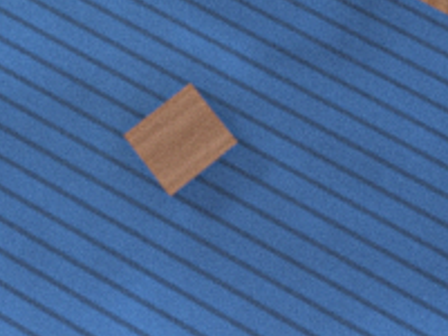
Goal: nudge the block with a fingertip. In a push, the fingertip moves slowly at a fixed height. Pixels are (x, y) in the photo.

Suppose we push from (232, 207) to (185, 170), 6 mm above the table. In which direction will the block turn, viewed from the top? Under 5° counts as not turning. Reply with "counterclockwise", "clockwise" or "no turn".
clockwise
